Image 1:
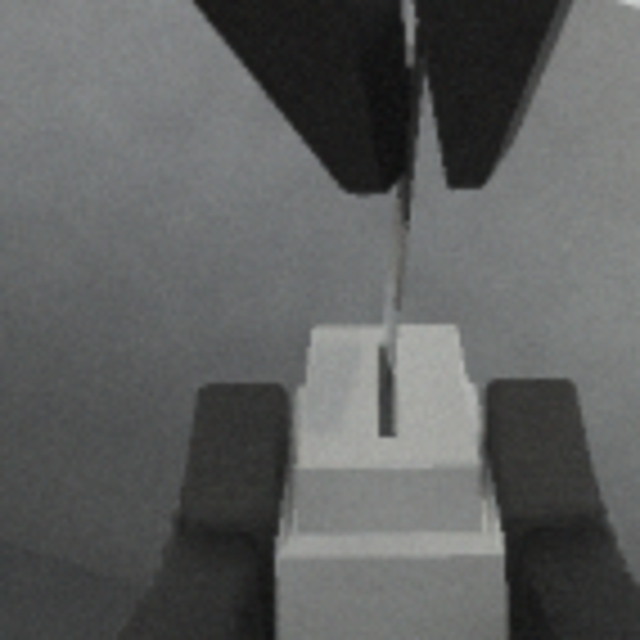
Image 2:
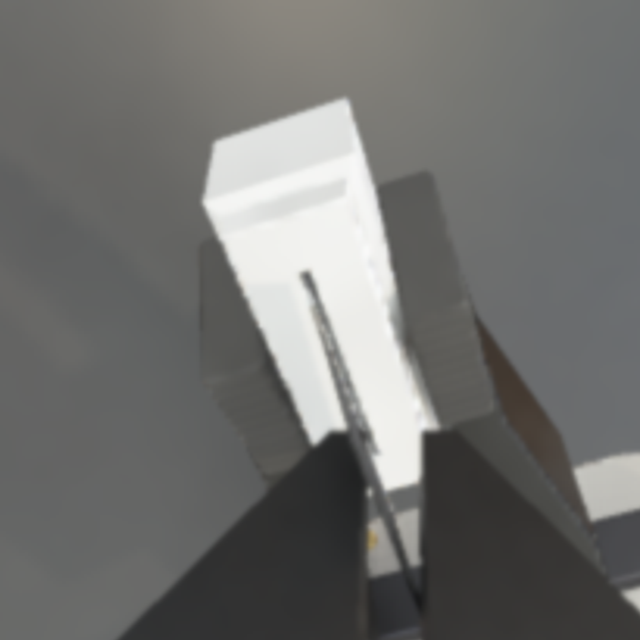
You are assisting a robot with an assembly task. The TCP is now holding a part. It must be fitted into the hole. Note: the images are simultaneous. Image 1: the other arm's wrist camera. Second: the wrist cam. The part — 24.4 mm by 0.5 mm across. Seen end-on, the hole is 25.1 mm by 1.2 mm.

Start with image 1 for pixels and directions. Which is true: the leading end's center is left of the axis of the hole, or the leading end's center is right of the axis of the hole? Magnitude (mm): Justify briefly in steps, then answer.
Leading end at (388, 338), hole at (385, 385)
Gap along the axis ≈ 3.8 mm
Pushed straight in, it lands at (389, 386)
Its miss has a component of 3.7 px right
Scale that way ≈ 12.75 px/mm
Offset = 3.7 / 12.75 = 0.3 mm
Final answer: right, 0.3 mm

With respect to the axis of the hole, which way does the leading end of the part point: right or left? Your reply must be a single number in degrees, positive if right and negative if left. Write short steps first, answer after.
Leading end at (388, 338)
20 mm back along its center line: (415, 84)
If it were straight, that would be at (382, 85)
The difference has a component of 34.0 px right
At about 12.8 px/mm, that's 34.0 / 12.8 = 2.7 mm
Its back end leans asin(2.7 / 20) = 8° that way, so its leading end points left
Final answer: -8

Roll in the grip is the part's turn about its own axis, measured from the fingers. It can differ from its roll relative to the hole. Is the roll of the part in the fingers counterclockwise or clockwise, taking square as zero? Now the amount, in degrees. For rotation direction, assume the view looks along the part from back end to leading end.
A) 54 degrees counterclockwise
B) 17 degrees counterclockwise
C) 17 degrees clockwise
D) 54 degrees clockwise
B

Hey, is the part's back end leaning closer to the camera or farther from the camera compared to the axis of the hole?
farther
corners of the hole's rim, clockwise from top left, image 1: (377, 342), (392, 342), (395, 436), (378, 436)
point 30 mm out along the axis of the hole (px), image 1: (376, 5)
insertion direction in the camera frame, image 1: [0.03, 1.00, 0.06]
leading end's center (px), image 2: (348, 394)
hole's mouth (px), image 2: (343, 373)
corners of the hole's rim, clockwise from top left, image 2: (298, 274), (309, 270), (380, 456), (370, 459)
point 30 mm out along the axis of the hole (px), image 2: (358, 575)
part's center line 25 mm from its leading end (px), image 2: (391, 532)
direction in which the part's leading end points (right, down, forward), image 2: [-0.19, -0.57, 0.80]
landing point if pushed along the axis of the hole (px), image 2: (346, 374)
